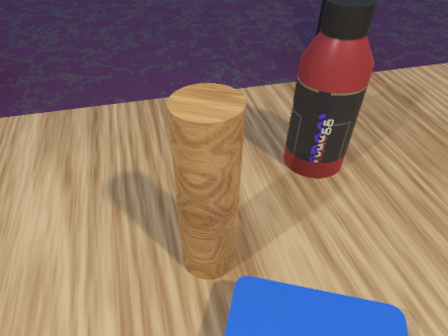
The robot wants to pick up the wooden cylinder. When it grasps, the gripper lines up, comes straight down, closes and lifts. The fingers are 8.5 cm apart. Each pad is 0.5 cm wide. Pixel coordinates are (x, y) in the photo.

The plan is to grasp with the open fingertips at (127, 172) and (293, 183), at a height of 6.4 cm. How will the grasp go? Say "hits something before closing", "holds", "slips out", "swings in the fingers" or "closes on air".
holds
